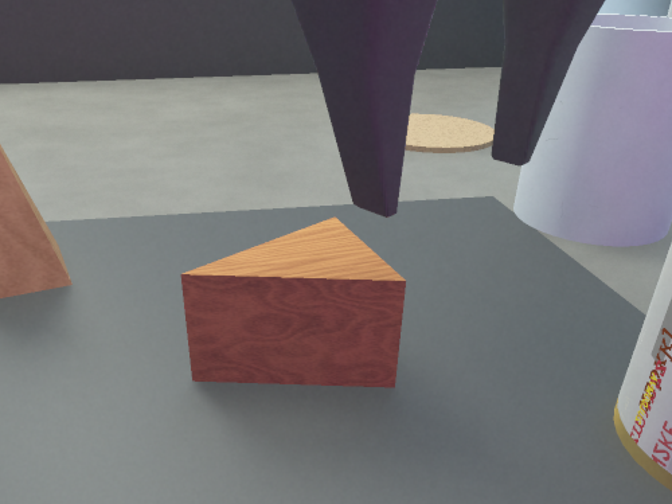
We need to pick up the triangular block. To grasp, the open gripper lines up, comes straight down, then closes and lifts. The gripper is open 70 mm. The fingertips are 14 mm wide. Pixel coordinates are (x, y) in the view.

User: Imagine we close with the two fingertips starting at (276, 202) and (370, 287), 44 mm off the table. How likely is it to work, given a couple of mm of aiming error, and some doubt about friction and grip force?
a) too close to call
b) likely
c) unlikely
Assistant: c
